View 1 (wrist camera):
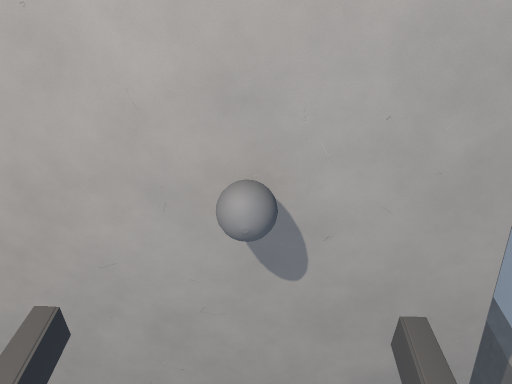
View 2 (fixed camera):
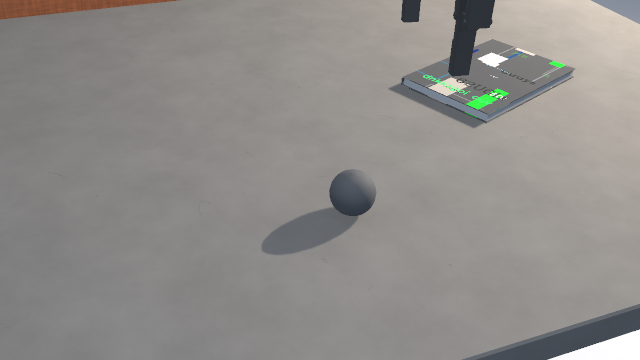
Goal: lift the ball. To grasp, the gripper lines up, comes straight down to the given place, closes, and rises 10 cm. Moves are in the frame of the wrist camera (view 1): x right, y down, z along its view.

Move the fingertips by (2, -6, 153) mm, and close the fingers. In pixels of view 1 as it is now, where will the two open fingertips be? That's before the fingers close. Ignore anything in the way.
(174, 239) and (318, 242)

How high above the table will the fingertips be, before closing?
24 mm

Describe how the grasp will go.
A finger catches its edge, and pushes it aside.

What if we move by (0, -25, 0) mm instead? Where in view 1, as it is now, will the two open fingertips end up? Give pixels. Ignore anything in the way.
(65, 238) and (394, 246)

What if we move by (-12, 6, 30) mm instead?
(72, 311) and (334, 318)
